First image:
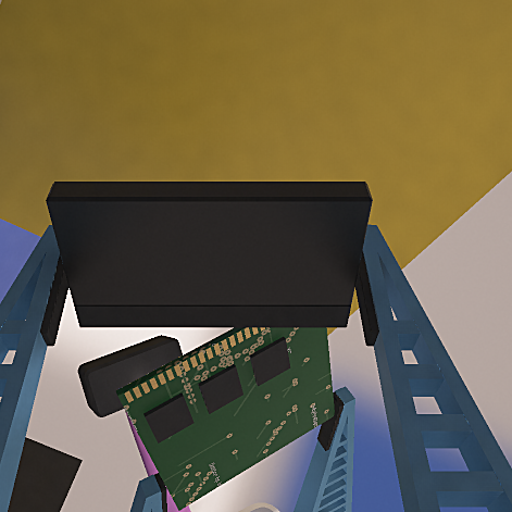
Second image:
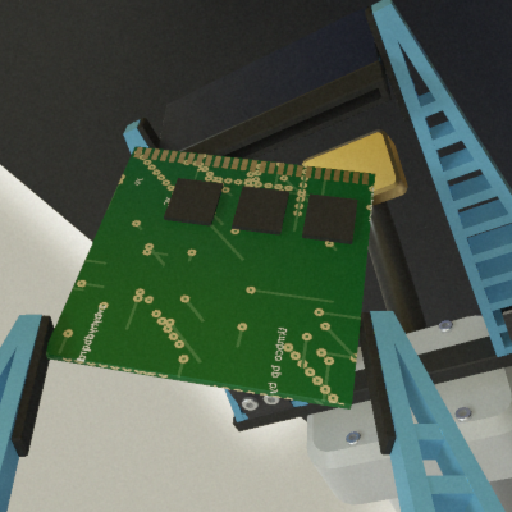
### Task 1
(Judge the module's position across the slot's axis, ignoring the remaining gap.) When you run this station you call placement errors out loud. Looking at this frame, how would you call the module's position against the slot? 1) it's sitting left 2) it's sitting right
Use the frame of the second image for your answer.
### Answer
1
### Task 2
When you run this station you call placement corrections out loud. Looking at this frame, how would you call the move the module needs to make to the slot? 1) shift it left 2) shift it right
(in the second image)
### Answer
2
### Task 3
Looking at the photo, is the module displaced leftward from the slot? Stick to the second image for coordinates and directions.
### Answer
Yes
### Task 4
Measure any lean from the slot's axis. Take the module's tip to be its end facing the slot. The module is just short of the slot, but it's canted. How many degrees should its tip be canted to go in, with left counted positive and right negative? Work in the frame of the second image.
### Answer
+9°
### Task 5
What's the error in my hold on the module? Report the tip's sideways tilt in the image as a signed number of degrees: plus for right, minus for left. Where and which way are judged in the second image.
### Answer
9°
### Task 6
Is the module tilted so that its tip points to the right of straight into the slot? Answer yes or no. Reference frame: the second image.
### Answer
yes
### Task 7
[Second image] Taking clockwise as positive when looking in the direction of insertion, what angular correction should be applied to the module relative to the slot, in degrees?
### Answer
-28°
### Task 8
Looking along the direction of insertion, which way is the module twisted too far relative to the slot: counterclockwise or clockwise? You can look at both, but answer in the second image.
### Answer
clockwise
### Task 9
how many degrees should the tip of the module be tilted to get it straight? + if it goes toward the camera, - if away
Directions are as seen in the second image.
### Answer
-4°
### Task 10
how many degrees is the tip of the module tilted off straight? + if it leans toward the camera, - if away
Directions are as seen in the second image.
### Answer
+4°
